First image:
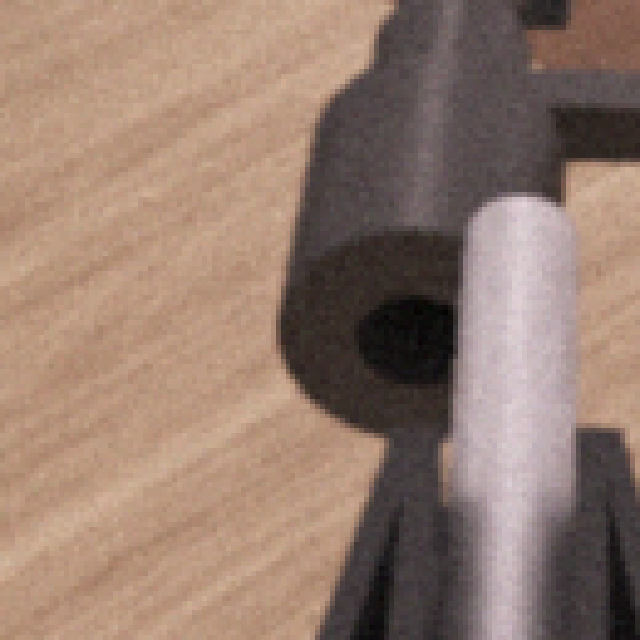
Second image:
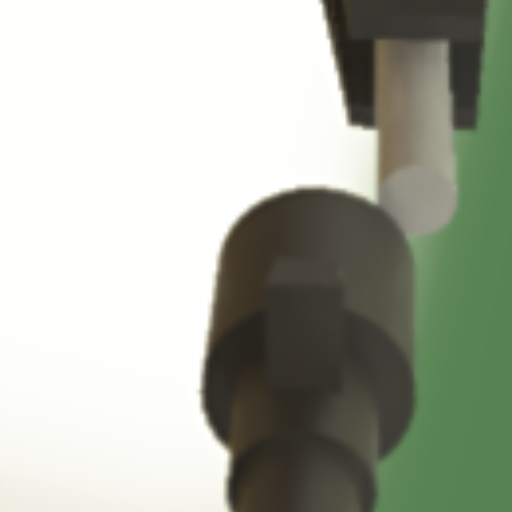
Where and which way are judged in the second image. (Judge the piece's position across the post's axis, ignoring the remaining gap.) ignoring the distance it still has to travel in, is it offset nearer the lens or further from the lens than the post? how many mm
further from the lens, 7 mm
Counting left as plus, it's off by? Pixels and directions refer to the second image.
10 mm
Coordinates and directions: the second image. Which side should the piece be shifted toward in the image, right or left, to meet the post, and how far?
Right, 10 mm
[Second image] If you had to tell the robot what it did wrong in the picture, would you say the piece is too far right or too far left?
I'd say it's too far left.
